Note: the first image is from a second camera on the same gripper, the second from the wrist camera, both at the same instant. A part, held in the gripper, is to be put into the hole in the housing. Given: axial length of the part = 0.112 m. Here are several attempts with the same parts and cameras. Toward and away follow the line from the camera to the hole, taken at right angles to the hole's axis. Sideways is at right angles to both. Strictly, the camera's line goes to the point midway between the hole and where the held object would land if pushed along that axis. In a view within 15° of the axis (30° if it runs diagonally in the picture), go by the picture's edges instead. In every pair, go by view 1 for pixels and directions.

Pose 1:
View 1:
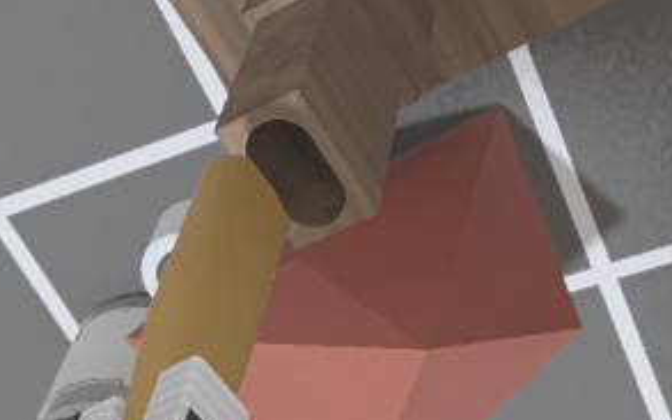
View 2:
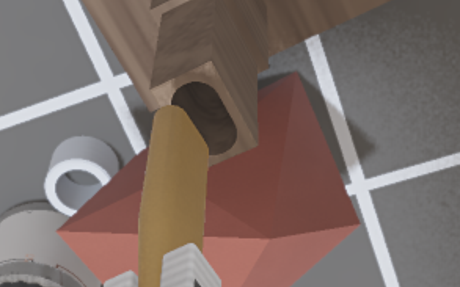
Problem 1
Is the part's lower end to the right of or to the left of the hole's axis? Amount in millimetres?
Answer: 5.1 mm left

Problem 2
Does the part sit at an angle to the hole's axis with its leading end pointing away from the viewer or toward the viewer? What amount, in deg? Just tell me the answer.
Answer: 0.0°
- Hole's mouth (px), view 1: (296, 174)
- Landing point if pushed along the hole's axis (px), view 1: (265, 145)
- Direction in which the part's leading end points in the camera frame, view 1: [0.10, -0.64, 0.76]
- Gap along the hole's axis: 10.1 mm

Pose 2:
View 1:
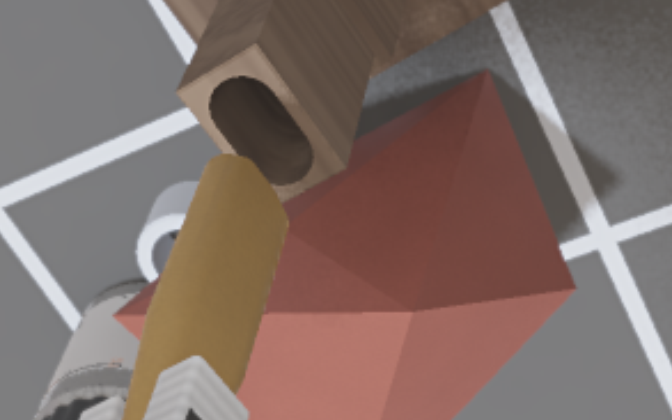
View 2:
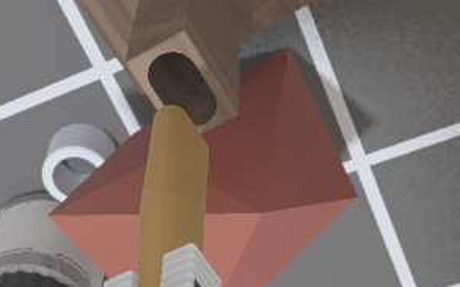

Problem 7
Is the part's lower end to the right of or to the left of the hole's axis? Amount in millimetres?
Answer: 1.0 mm right

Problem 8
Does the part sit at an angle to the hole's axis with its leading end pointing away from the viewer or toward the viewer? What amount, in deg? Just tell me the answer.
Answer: 0.0°
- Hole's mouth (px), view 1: (261, 132)
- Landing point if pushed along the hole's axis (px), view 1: (267, 140)
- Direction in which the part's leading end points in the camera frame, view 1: [0.10, -0.64, 0.76]
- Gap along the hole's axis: 11.5 mm

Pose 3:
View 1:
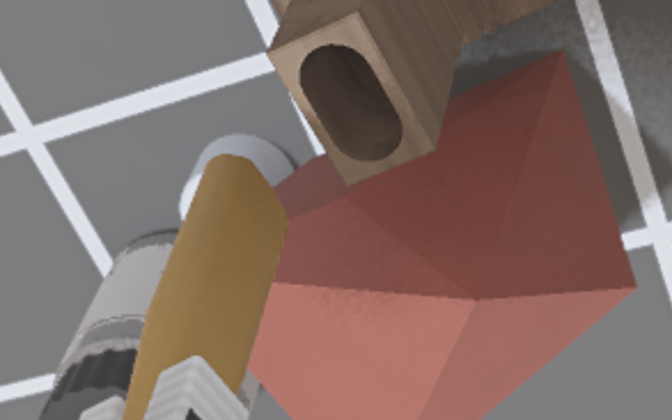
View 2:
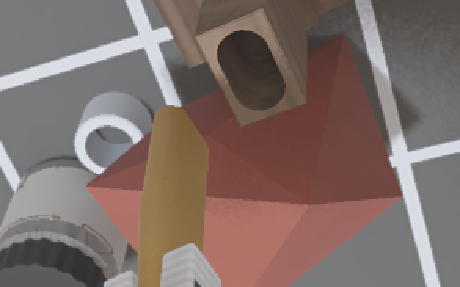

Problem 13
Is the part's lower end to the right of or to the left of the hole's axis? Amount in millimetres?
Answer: 8.1 mm left

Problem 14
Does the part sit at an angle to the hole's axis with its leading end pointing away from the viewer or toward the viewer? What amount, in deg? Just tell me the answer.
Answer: 2.2° away
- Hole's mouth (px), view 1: (351, 104)
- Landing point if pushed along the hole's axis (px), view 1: (264, 153)
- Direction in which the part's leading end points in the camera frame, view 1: [0.10, -0.64, 0.76]
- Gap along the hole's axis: 7.5 mm

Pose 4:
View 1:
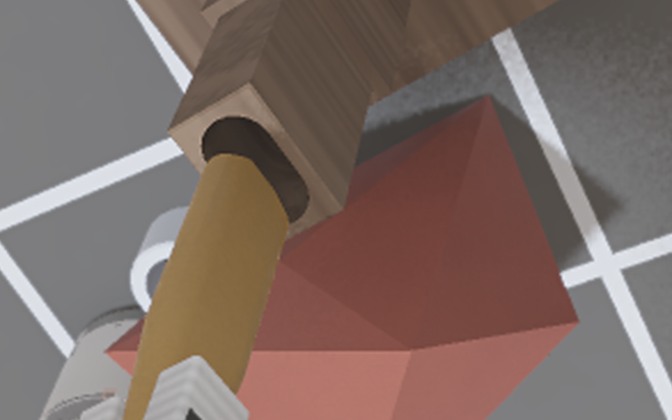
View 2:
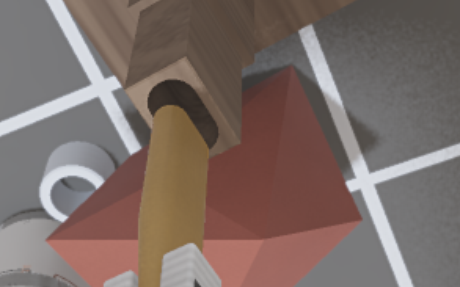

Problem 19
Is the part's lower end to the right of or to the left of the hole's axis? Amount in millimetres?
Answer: 0.0 mm

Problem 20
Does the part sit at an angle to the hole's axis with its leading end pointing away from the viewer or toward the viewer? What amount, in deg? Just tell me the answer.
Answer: 0.0°
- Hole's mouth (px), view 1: (255, 172)
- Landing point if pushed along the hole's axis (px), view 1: (255, 172)
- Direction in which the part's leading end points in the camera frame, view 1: [0.10, -0.64, 0.76]
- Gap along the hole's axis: 2.7 mm

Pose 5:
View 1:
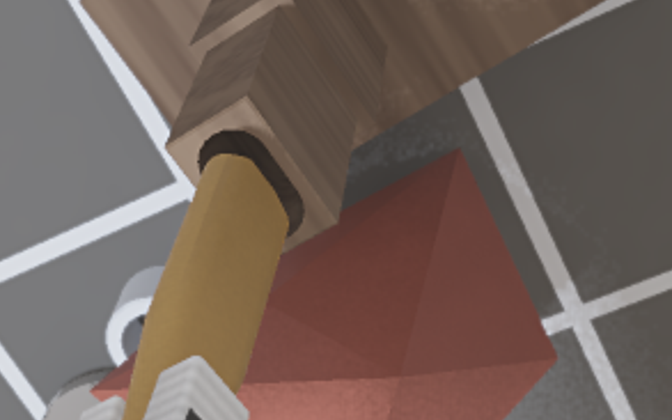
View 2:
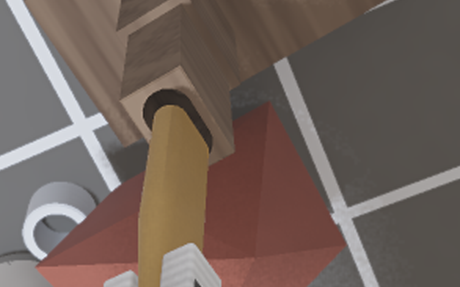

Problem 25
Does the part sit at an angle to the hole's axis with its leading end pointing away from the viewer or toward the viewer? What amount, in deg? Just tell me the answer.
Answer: 5.6° toward
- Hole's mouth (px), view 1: (251, 186)
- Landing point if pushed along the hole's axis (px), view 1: (256, 169)
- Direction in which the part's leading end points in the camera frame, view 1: [0.10, -0.64, 0.76]
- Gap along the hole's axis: 4.3 mm
